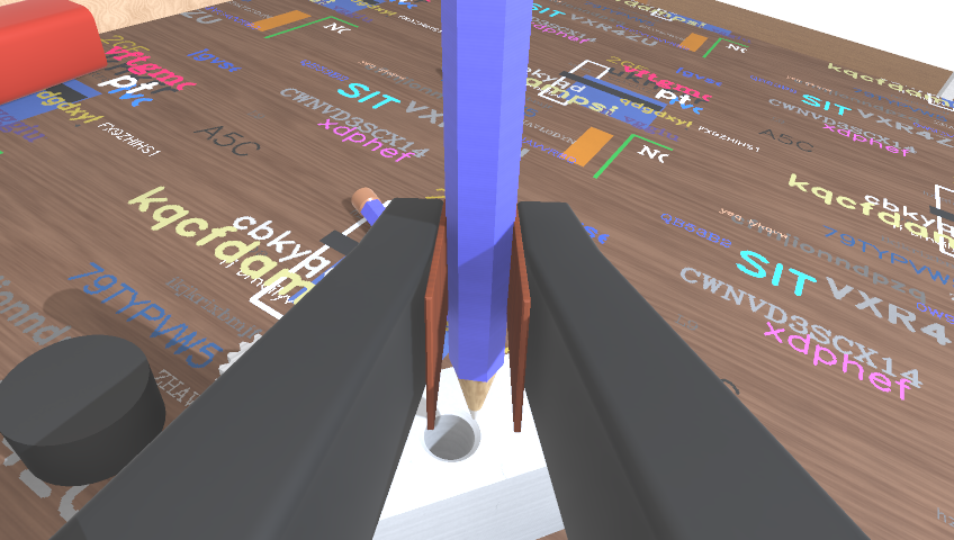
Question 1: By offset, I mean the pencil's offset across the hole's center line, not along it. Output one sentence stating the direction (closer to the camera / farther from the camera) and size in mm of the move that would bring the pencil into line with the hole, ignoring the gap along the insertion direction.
Move it 1 mm closer to the camera.

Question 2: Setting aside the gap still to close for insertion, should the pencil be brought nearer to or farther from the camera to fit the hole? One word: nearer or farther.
nearer

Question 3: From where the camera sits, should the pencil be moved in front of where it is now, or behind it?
in front

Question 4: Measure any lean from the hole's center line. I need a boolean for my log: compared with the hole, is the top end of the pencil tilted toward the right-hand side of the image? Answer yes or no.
no

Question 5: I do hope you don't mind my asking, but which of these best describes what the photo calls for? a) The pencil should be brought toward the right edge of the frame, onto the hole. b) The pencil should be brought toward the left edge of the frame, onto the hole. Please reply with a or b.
b

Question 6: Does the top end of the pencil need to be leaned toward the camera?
No
